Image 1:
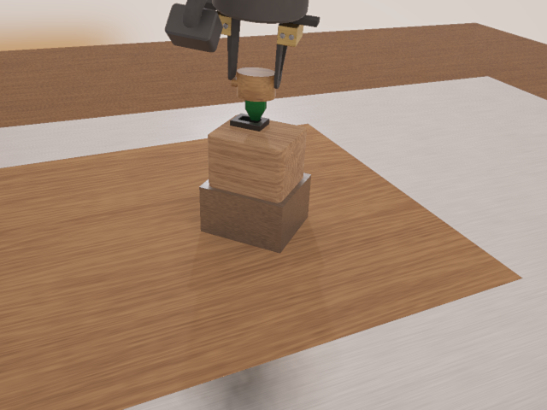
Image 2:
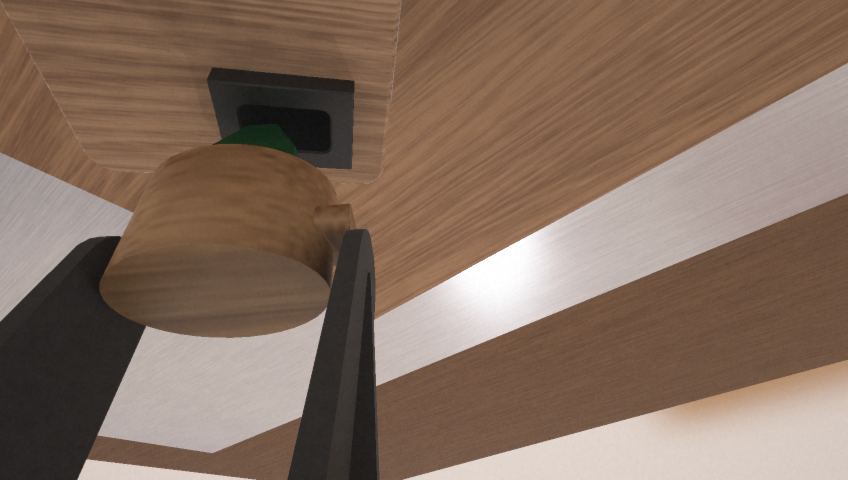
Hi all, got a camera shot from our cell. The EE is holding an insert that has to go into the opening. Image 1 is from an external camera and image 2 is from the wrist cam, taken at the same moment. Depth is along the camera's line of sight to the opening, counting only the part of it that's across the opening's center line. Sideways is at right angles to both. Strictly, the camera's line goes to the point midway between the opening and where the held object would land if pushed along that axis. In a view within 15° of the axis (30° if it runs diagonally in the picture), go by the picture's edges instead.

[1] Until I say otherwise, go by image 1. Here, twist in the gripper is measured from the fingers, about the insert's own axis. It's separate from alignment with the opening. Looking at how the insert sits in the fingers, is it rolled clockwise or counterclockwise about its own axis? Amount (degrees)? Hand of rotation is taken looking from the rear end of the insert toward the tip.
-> 0 degrees
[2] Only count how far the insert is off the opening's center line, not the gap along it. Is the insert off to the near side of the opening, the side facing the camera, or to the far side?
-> near
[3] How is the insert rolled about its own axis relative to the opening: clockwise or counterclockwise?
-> counterclockwise
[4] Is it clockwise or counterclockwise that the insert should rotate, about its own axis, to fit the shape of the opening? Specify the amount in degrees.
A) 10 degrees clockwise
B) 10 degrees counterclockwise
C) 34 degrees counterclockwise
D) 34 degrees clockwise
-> A
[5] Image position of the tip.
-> (255, 119)
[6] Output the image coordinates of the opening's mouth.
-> (249, 119)
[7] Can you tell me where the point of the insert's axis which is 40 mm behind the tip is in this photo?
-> (256, 80)
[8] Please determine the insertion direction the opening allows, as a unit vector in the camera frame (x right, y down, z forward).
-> [-0.04, 0.87, 0.50]
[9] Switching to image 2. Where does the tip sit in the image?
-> (263, 132)
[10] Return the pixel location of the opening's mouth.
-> (286, 130)
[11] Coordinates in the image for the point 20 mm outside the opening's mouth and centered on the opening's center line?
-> (275, 185)
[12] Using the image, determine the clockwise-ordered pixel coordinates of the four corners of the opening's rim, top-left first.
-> (237, 104), (330, 112), (330, 153), (245, 147)
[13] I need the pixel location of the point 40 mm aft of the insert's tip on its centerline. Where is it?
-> (230, 260)
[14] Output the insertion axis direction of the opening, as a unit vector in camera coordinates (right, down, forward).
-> [-0.09, -0.76, 0.64]
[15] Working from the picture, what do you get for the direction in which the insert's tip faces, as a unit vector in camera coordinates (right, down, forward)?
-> [-0.09, -0.76, 0.64]
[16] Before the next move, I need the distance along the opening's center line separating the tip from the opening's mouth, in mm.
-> 0.1 mm
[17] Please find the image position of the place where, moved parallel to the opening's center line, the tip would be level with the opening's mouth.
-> (264, 132)
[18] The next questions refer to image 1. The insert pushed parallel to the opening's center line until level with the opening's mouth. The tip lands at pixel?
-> (255, 119)
